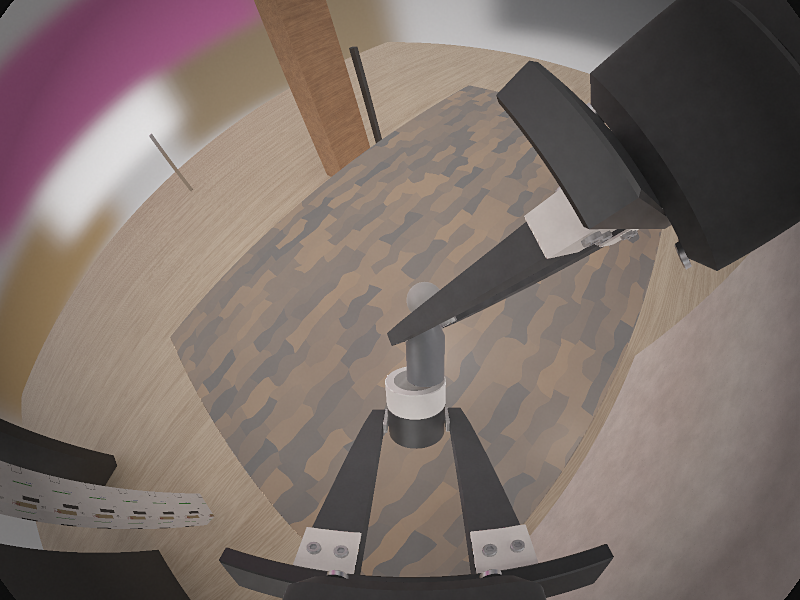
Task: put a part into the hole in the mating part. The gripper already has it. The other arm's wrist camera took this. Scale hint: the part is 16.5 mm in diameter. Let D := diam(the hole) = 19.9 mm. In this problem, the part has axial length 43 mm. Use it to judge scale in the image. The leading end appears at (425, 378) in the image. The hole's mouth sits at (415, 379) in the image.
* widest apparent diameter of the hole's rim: 43 px
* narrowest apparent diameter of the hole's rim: 22 px
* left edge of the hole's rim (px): (393, 379)
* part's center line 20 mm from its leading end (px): (425, 336)
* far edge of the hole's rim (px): (415, 369)
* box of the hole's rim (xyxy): [393, 369, 437, 390]
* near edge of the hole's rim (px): (415, 390)
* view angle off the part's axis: 61°
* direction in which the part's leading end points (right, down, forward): [0.04, 0.97, 0.23]
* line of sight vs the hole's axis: 60°
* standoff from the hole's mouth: 3 mm
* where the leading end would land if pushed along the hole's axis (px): (425, 384)
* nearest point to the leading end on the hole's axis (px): (415, 373)

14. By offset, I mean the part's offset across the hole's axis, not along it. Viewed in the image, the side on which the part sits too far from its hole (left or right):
Right

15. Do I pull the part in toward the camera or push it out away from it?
Push it out away from the camera, 4 mm.

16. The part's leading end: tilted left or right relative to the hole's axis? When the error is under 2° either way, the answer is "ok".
ok
